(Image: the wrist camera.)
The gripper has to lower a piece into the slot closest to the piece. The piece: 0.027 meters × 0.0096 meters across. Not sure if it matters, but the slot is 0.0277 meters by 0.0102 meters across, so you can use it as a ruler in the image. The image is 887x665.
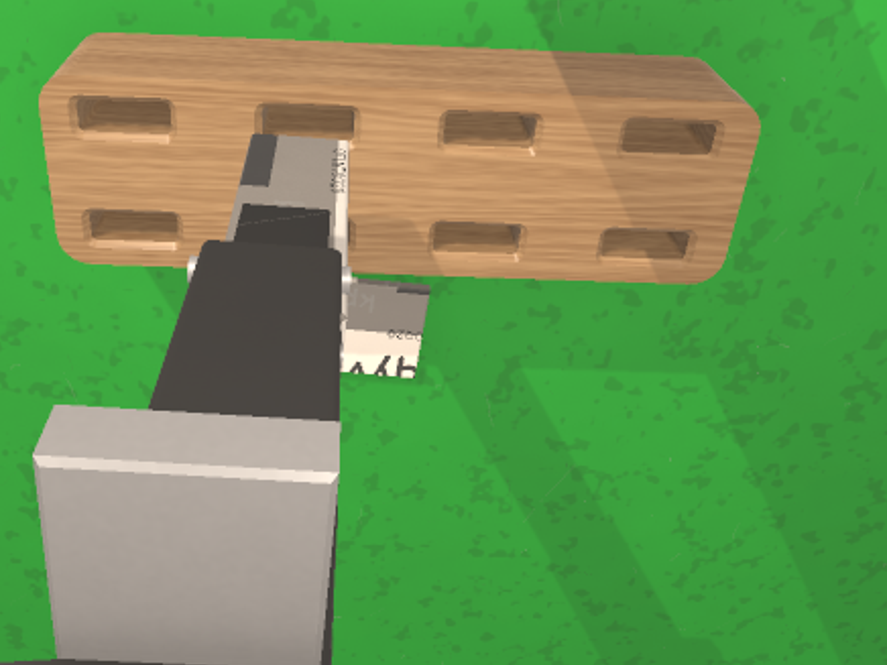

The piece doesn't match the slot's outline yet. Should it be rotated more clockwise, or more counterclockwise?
It should be rotated more counterclockwise.
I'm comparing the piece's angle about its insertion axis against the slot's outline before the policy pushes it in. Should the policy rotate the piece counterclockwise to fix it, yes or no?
Yes.
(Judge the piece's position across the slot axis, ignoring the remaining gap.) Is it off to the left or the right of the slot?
left
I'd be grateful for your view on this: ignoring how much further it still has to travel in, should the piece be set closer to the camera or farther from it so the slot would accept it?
farther
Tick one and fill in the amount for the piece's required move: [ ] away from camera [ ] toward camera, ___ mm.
Away from camera, 1.3 mm
